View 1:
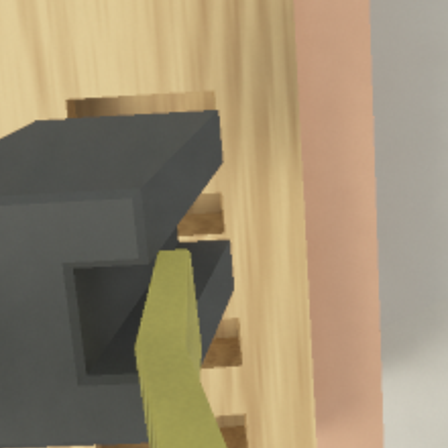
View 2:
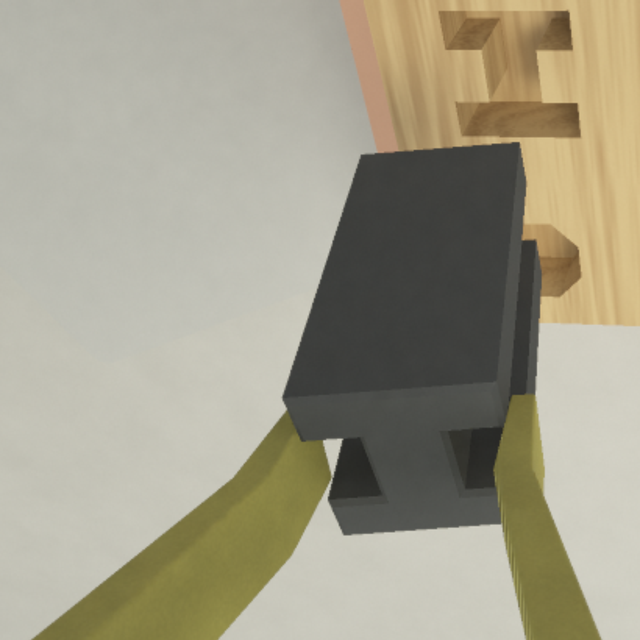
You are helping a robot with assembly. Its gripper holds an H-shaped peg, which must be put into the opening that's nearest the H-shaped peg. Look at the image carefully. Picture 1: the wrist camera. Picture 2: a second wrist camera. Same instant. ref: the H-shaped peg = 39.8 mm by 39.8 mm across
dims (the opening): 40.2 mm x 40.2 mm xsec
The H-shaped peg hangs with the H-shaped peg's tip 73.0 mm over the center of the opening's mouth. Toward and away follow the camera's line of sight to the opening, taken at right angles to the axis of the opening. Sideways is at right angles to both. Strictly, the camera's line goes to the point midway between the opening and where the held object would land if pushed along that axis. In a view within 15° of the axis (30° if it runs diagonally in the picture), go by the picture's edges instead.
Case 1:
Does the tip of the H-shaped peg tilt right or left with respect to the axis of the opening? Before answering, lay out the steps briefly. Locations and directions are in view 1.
Tip at (137, 205)
50 mm back along its center line: (86, 259)
If it were straight, that would be at (130, 265)
The difference has a component of 44.5 px left
At about 5.55 px/mm, that's 44.5 / 5.55 = 8.0 mm
Its tail end leans asin(8.0 / 50) = 9° that way, so its tip points right
Final answer: right

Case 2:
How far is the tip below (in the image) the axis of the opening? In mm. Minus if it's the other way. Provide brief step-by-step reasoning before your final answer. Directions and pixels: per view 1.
Tip at (137, 205), opening at (147, 168)
Gap along the axis ≈ 73.0 mm
Pushed straight in, it lands at (144, 146)
Its miss has a component of 21.7 px up in the image
Scale that way ≈ 3.6 px/mm
Offset = 21.7 / 3.6 = 6.0 mm
Final answer: -6.0

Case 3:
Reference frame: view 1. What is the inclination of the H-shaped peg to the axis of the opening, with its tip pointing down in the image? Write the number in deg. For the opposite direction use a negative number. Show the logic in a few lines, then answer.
Tip at (137, 205)
50 mm back along its center line: (86, 259)
If it were straight, that would be at (130, 265)
The difference has a component of 5.9 px up in the image
At about 5.3 px/mm, that's 5.9 / 5.3 = 1.1 mm
Its tail end leans asin(1.1 / 50) = 1° that way, so its tip points down in the image
Final answer: 1

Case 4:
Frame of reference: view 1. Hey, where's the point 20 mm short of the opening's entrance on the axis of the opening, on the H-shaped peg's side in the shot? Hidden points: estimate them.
(145, 182)

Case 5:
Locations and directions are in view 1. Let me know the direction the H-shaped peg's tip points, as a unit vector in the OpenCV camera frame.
[0.04, -0.29, 0.96]

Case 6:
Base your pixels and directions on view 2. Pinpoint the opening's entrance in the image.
(512, 76)

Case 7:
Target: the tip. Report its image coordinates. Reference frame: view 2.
(456, 215)

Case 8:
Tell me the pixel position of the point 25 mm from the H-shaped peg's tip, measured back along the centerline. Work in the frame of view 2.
(447, 270)

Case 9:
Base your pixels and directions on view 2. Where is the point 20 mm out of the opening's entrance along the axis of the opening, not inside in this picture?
(498, 104)

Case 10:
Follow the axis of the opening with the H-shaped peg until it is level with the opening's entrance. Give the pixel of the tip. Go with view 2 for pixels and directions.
(515, 95)
